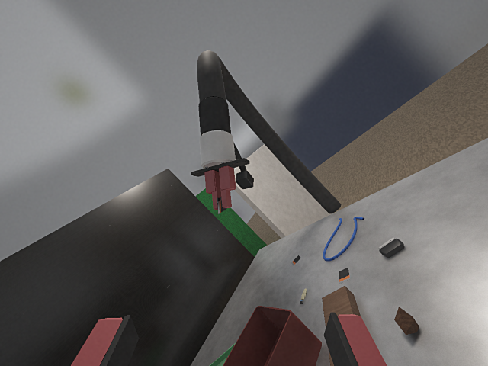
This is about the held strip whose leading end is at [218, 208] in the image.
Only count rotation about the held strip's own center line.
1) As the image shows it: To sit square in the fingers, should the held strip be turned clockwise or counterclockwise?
counterclockwise
